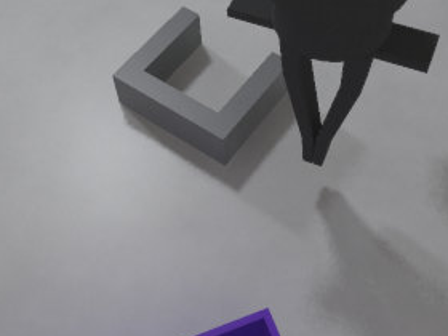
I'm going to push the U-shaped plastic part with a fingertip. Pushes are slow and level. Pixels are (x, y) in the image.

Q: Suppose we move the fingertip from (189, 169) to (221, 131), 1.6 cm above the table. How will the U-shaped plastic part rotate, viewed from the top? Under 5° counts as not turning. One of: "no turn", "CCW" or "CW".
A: CCW
